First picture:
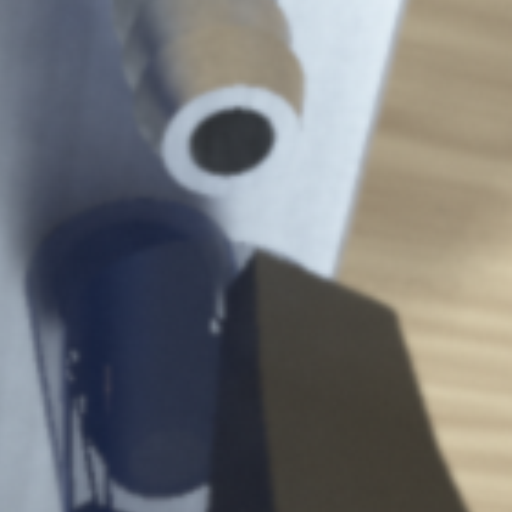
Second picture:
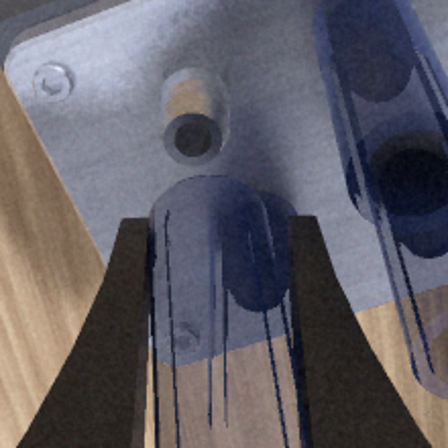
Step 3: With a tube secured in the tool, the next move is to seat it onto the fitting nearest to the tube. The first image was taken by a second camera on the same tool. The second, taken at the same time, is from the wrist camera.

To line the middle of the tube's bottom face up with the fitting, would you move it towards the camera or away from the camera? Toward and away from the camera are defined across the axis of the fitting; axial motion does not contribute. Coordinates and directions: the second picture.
Towards
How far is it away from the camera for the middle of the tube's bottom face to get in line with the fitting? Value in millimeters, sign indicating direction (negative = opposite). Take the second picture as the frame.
-3
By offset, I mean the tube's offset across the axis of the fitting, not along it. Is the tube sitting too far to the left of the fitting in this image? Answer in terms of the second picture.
No
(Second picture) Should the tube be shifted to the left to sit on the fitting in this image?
Yes
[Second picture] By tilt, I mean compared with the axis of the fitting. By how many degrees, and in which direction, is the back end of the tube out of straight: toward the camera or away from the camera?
5°, away from the camera
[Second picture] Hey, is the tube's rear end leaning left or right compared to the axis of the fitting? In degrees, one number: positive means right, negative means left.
+4
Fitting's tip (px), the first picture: (231, 142)
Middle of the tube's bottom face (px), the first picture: (202, 338)
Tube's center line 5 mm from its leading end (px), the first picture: (208, 423)
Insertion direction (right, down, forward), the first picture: [-0.17, -0.73, 0.66]
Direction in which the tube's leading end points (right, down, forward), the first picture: [-0.06, -0.75, 0.66]
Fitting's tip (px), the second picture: (192, 140)
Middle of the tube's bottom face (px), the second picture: (207, 223)
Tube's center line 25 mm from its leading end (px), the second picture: (227, 399)
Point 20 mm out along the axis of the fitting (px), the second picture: (190, 233)
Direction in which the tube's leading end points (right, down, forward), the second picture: [-0.08, -0.62, 0.78]
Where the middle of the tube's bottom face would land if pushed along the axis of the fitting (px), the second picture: (207, 165)
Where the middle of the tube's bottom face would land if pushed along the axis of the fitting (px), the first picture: (157, 147)
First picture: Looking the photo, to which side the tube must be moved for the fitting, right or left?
Right
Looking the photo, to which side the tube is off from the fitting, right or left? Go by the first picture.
Left
